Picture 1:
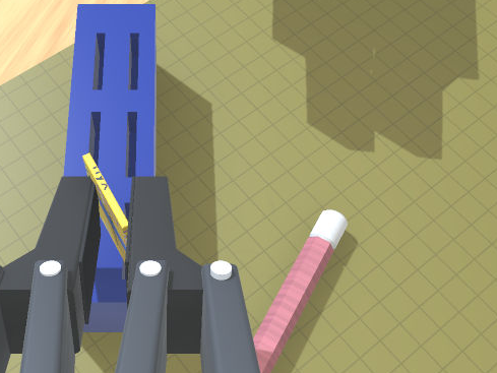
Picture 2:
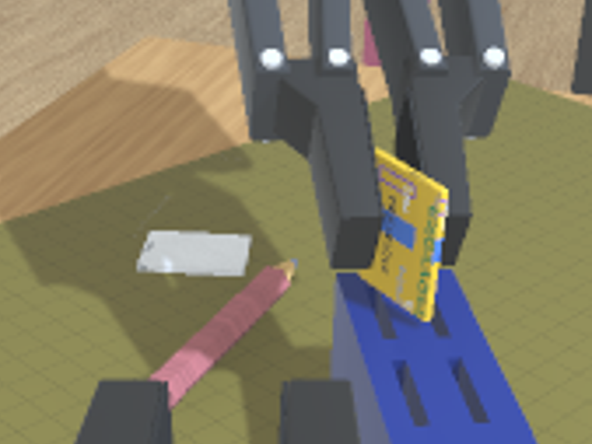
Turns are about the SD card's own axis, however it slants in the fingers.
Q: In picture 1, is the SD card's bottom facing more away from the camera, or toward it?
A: Away
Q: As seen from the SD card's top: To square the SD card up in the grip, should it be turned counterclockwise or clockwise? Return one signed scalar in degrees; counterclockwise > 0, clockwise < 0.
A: -28
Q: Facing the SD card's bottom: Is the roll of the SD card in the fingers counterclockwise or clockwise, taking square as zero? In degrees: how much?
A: Clockwise, 28°
